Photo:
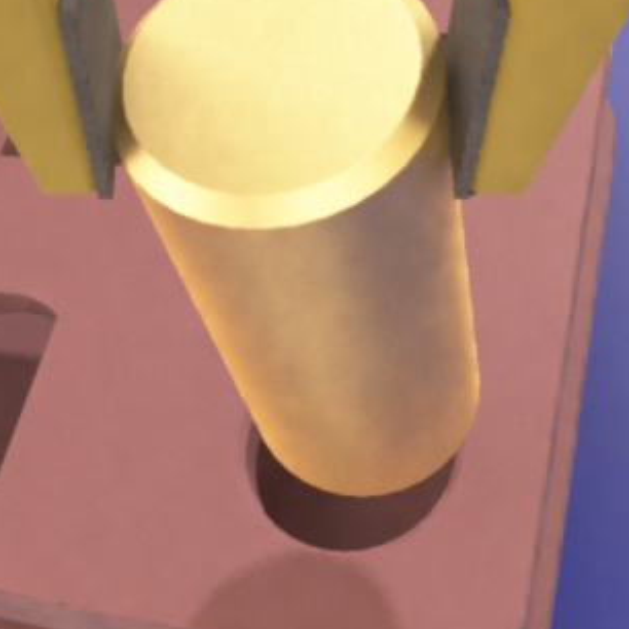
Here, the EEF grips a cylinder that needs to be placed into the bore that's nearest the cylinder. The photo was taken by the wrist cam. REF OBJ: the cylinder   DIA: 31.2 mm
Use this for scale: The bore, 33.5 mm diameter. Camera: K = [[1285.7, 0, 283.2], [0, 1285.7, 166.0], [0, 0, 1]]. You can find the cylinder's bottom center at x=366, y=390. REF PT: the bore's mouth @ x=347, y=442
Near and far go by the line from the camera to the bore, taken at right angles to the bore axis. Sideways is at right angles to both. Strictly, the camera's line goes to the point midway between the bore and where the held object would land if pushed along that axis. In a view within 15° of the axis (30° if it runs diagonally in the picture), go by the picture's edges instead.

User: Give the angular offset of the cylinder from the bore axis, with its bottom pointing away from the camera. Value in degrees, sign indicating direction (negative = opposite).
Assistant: 3.4
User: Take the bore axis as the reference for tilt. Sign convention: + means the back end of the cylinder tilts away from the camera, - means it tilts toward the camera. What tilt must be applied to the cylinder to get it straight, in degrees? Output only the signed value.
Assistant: +3.4
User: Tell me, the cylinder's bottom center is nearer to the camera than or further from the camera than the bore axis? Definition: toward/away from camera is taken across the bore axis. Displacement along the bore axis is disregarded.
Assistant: nearer
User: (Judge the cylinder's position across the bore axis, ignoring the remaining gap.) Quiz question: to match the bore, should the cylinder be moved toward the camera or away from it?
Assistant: Away from it
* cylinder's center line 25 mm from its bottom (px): x=342, y=311
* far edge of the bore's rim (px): x=310, y=355
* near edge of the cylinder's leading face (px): x=405, y=477
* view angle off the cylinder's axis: 23.4°
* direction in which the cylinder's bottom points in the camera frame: [0.17, 0.53, 0.83]
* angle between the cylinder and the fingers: 9.8°
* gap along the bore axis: 24 mm
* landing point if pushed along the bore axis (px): x=393, y=455
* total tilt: 4.1°
